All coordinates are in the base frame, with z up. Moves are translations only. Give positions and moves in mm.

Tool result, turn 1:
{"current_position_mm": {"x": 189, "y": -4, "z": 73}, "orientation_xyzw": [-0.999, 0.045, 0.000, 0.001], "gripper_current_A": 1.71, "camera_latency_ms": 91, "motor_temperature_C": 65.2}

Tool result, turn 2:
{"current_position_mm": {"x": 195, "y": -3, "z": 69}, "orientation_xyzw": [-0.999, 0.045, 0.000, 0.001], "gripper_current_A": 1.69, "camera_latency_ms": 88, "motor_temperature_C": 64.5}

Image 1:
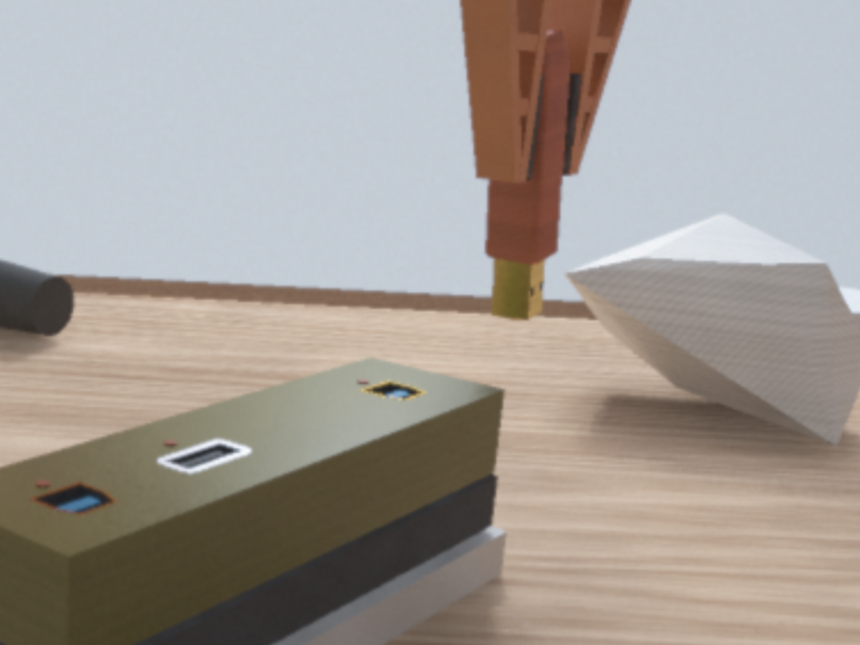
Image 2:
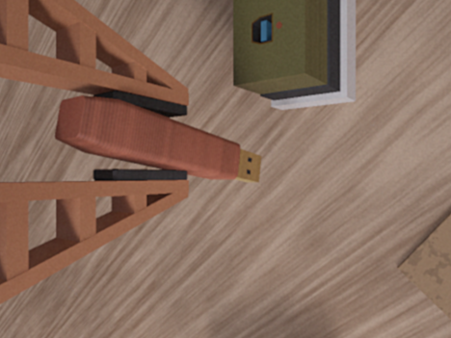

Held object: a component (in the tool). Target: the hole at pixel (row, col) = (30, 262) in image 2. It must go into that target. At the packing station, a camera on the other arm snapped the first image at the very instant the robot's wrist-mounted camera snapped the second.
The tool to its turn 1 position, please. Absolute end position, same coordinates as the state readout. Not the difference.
{"x": 189, "y": -4, "z": 73}
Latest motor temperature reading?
64.5 C
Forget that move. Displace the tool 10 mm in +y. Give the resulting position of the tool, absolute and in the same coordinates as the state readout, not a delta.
{"x": 195, "y": 7, "z": 69}
